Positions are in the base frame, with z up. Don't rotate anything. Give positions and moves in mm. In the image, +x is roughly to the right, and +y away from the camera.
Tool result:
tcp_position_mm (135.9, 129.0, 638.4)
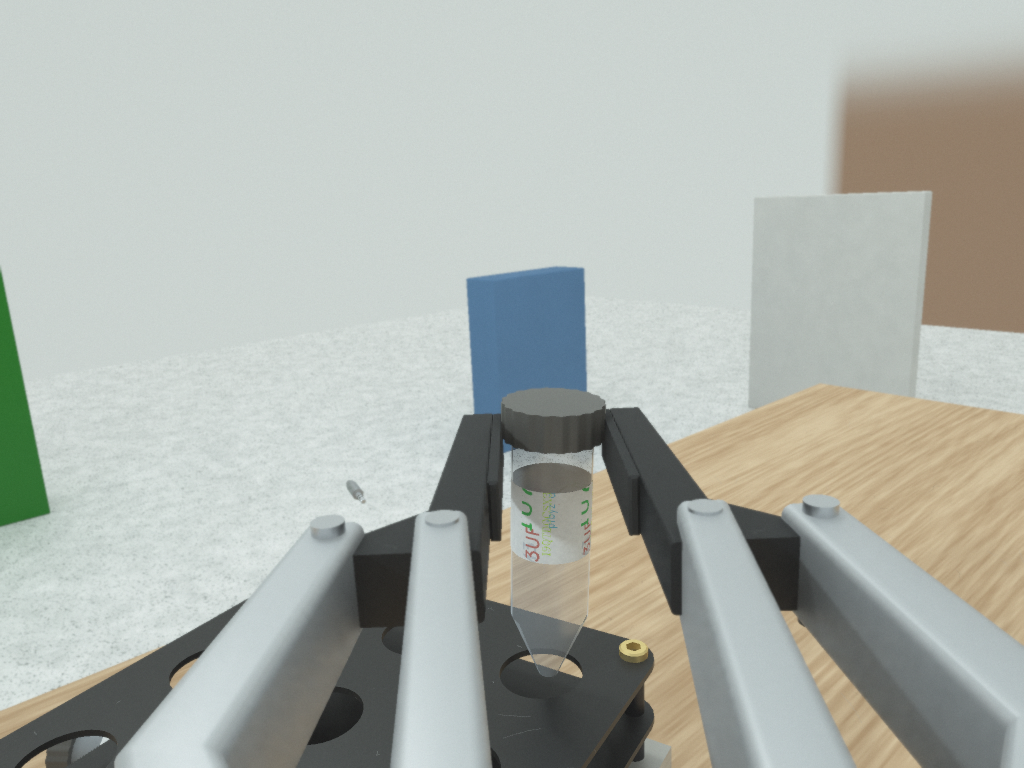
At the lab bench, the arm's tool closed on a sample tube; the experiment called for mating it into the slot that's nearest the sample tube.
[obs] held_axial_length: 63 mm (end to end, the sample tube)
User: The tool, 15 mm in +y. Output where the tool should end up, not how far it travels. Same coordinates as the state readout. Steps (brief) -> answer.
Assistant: Now at (135.9, 129.0, 638.4)
Move by (0.0, 15.0, 0.0)
x: 135.9 + 0.0 = 135.9
y: 129.0 + 15.0 = 144.0
z: 638.4 + 0.0 = 638.4
So: (135.9, 144.0, 638.4)
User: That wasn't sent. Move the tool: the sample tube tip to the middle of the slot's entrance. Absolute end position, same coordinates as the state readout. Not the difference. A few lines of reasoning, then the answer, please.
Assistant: Now at (135.9, 129.0, 638.4)
Move by (-1.9, 4.4, -3.3)
x: 135.9 - 1.9 = 134.0
y: 129.0 + 4.4 = 133.4
z: 638.4 - 3.3 = 635.1
So: (134.0, 133.4, 635.1)
